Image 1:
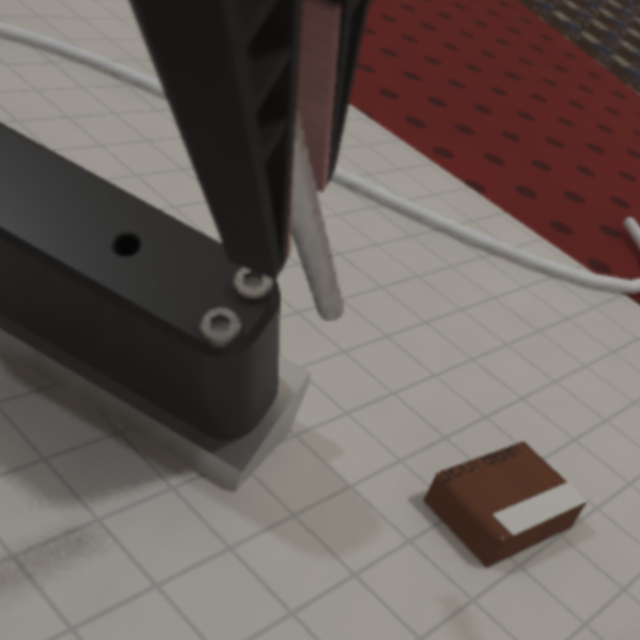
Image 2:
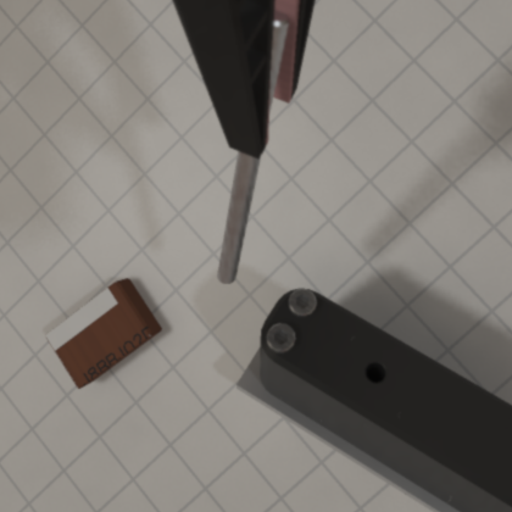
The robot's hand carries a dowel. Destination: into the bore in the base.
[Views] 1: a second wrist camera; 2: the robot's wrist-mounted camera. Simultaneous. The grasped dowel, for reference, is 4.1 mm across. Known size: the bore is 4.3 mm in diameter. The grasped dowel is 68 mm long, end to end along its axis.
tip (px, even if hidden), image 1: (330, 309)
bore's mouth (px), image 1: (126, 244)
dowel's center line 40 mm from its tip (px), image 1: (304, 214)
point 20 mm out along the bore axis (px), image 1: (110, 173)
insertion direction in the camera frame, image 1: [-0.09, 0.50, 0.86]
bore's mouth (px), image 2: (376, 372)
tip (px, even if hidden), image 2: (226, 277)
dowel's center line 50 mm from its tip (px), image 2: (258, 107)
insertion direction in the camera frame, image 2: [-0.08, 0.50, 0.86]
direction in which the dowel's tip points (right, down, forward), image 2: [-0.20, 0.67, 0.71]
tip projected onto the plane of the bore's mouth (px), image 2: (228, 294)
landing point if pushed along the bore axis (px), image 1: (326, 343)
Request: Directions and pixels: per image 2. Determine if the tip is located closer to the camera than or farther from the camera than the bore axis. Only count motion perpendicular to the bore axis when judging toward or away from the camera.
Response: farther
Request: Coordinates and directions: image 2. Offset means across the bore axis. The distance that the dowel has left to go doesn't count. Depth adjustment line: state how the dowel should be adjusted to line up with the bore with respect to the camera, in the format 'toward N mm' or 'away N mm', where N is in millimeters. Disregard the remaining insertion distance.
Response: toward 10 mm
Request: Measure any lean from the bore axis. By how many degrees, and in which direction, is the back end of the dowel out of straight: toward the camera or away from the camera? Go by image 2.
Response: 14°, away from the camera
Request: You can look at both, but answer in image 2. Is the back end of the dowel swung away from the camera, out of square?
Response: Yes
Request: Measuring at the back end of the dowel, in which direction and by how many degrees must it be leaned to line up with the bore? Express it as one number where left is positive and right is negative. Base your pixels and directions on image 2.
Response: +5°
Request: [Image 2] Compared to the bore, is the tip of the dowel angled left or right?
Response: Left.
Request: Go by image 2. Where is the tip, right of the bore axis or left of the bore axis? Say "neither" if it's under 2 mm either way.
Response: left
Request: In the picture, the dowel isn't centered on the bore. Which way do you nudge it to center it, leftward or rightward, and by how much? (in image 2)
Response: Rightward, 36 mm
